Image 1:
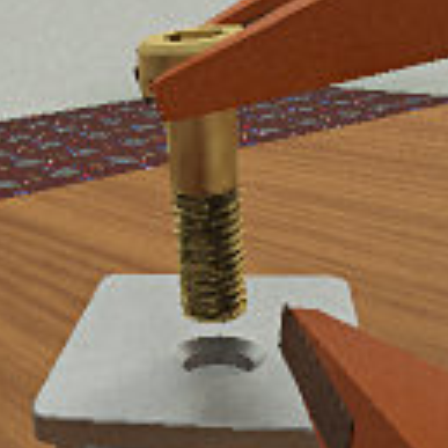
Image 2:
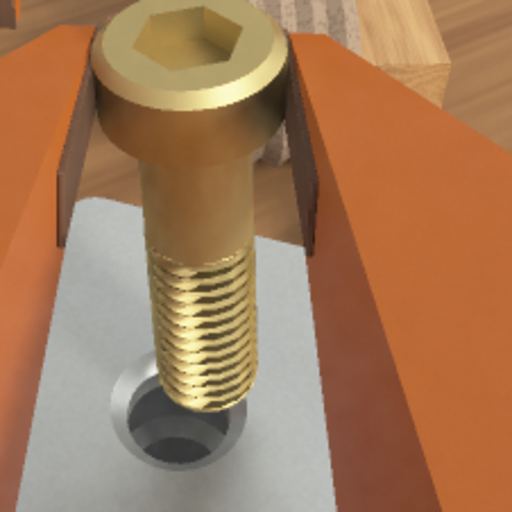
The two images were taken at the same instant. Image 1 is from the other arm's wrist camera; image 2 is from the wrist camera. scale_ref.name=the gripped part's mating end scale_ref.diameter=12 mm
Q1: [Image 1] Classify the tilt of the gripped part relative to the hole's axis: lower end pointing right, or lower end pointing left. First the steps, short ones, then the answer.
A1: Lower end at [214, 309]
30 mm back along its center line: [202, 148]
If it were straight, that would be at [211, 144]
The difference has a component of 9.4 px left
At about 6.05 px/mm, that's 9.4 / 6.05 = 1.6 mm
Its top leans asin(1.6 / 30) = 3° that way, so its lower end points right
Answer: Right
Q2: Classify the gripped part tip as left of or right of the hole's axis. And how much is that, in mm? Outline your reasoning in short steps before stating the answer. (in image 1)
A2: Lower end at [214, 309], hole at [218, 354]
Gap along the axis ≈ 7.5 mm
Pushed straight in, it lands at [214, 347]
Its miss has a component of 3.2 px left
Scale that way ≈ 5.59 px/mm
Offset = 3.2 / 5.59 = 0.6 mm
Answer: Left, 0.6 mm
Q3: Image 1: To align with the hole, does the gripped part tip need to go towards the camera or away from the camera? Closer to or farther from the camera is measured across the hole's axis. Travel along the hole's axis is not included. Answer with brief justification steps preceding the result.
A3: Image 1: lower end at [214, 309], hole at [218, 354]
Image 2: lower end at [207, 371], hole at [178, 405]
Let g be the gap along the axis, d the offset away from image 1's camera, and s the offset to the right in image 1
s ≈ -0.6 mm
In image 1 it looks 8.1 mm out along the axis: 0.9 g + 0.43 d = 8.1
In image 2 it looks 3.3 mm across the axis (right is positive): 0.98 d - 0.2 s = 3.3
Solving: g = 7.4 mm, d = 3.2 mm
Answer: Towards
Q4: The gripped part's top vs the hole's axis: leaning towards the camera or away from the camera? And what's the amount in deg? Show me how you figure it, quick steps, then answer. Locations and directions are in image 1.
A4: If it were straight, the gripped part would be seen about 68° from end-on
It's seen about 63° from end-on
Its top leans 68 - 63 = 5° towards the camera, so its lower end points away from the camera
Answer: Towards, 5°
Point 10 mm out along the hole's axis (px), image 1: [217, 303]
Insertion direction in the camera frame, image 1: [0.06, 0.95, 0.32]
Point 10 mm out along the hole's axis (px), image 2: [180, 356]
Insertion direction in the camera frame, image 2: [-0.02, 0.80, 0.60]
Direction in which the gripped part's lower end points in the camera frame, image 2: [0.05, 0.84, 0.54]
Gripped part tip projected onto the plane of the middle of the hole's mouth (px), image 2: [205, 407]
